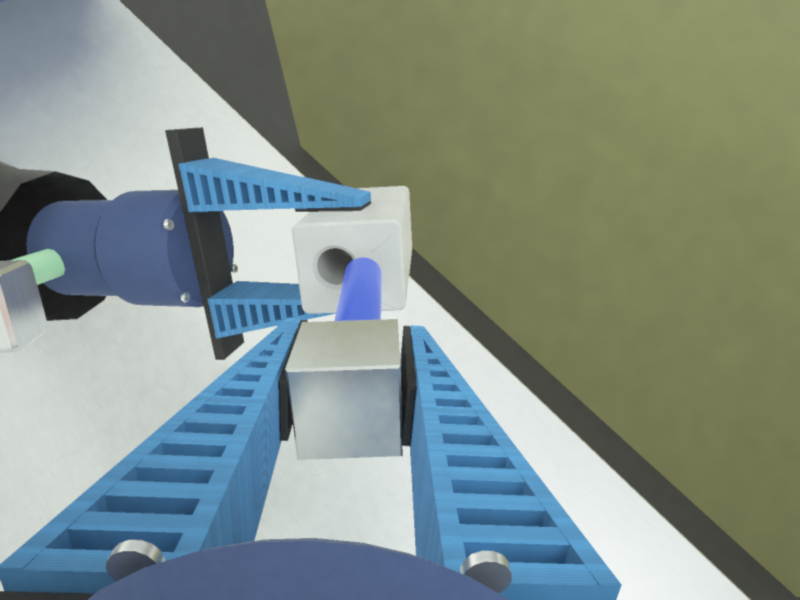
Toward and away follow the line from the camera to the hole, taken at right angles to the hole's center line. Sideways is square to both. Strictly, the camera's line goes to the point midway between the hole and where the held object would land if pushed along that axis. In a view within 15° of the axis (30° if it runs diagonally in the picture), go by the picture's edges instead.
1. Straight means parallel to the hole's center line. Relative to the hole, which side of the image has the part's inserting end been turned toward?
Left

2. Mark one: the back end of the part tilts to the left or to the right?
right

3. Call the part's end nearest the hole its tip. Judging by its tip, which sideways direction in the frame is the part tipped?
Left

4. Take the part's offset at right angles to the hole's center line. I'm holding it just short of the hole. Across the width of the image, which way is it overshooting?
To the right.

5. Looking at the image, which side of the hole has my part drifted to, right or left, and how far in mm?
Right, 10.8 mm

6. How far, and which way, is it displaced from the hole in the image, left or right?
10.8 mm right
